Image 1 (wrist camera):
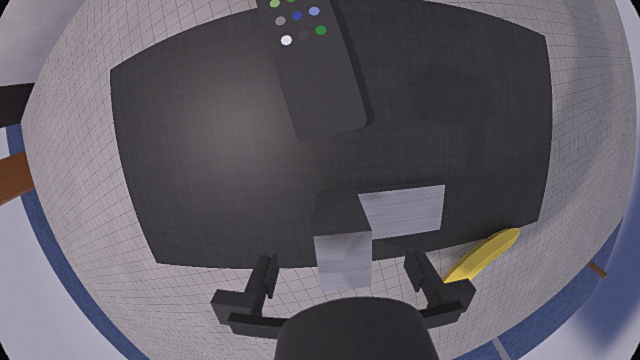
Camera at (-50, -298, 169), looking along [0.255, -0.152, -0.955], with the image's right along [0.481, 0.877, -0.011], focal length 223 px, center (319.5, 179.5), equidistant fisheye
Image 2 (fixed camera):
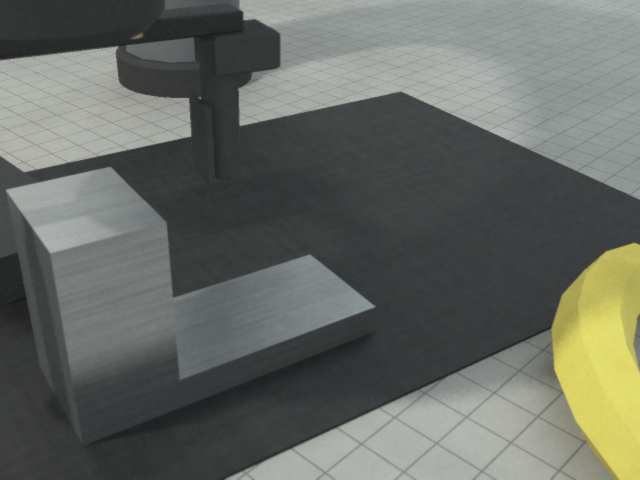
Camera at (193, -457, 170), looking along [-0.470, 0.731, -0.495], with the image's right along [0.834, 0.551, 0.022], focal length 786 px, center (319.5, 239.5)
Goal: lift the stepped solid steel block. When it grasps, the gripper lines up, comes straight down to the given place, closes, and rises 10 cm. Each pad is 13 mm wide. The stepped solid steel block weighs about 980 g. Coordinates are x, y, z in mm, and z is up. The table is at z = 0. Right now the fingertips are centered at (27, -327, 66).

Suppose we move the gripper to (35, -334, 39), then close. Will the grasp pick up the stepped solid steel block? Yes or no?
Yes

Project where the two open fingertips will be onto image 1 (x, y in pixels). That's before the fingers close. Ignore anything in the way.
(282, 248) and (387, 245)

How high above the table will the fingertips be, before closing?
39 mm

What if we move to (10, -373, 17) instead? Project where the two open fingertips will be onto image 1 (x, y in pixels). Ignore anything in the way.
(231, 228) and (322, 229)

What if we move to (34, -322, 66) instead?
(290, 267) and (414, 261)

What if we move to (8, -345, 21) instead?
(255, 215) and (355, 214)

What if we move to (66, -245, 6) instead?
(399, 210) and (470, 205)

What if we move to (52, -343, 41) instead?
(284, 271) and (384, 269)

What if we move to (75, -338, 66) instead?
(304, 313) and (408, 306)
